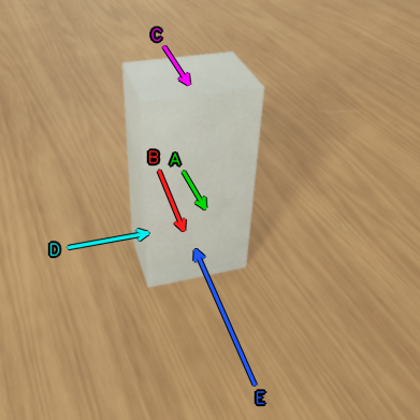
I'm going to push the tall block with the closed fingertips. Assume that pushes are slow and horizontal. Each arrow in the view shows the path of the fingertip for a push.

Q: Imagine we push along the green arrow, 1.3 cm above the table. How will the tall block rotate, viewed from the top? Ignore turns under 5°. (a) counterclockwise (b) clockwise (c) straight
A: b
